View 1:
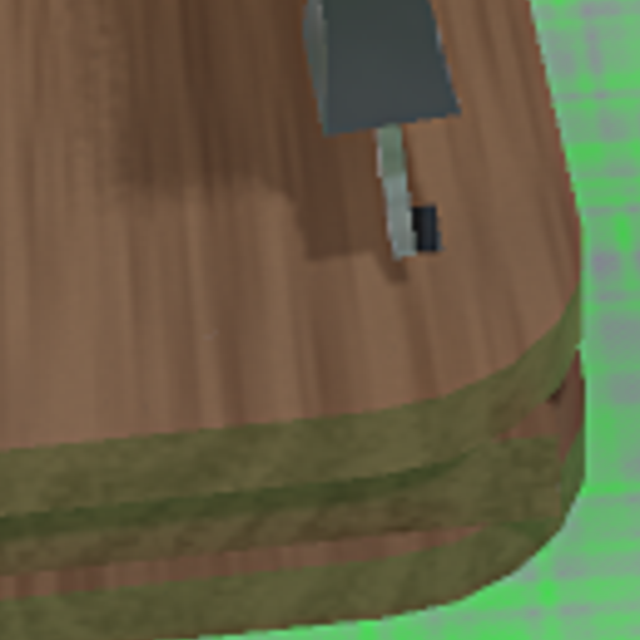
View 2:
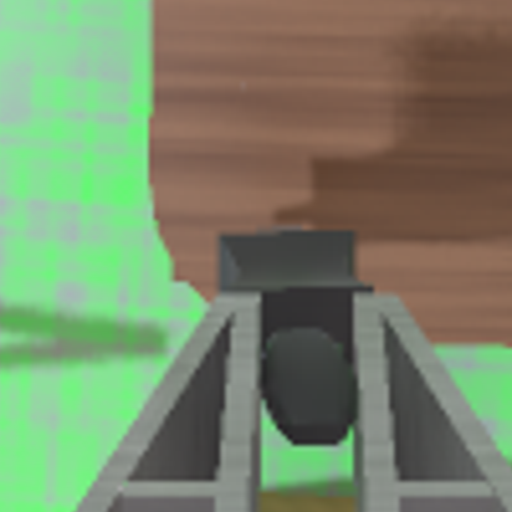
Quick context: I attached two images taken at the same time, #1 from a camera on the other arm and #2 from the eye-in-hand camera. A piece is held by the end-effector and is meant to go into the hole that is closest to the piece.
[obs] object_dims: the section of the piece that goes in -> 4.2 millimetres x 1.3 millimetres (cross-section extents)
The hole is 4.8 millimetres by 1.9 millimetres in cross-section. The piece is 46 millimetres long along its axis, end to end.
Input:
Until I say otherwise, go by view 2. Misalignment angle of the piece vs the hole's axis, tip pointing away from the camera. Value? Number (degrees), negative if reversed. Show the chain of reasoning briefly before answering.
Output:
Tip at (278,233)
30 mm back along its center line: (301,350)
If it were straight, that would be at (282,368)
The difference has a component of 15.9 px closer to the camera
At about 12.2 px/mm, that's 15.9 / 12.2 = 1.3 mm
Its back end leans asin(1.3 / 30) = 2° that way, so its tip points farther from the camera
So: 2
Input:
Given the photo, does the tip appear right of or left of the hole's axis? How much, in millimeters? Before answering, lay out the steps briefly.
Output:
Tip at (278,233), hole at (328,240)
Gap along the axis ≈ 3.6 mm
Pushed straight in, it lands at (277,219)
Its miss has a component of 49.6 px left
Scale that way ≈ 10.96 px/mm
Offset = 49.6 / 10.96 = 4.5 mm
So: Left, 4.5 mm
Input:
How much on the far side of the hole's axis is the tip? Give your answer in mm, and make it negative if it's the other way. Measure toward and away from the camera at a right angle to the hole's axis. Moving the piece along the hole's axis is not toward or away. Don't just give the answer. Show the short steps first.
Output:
View 2: tip at (278,233), hole at (328,240)
View 1: tip at (400,237), hole at (424,229)
Let g be the gap along the axis, d the offset away from view 2's camera, and s the offset to the right in view 2
s ≈ -4.5 mm
In view 2 it looks -1.1 mm out along the axis: 0.34 g + 0.94 d + 0.03 s = -1.1
In view 1 it looks -0.4 mm out along the axis: 0.76 g + 0.11 d + 0.64 s = -0.4
Solving: g = 3.6 mm, d = -2.3 mm
So: -2.3
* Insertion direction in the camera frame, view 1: [0.05, 0.78, 0.62]
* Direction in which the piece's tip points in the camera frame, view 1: [0.10, 0.81, 0.58]
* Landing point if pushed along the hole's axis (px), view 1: (403,279)
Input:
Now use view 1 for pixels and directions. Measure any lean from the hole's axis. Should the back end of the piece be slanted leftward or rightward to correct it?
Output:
It should be slanted rightward.
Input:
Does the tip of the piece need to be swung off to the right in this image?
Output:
No.
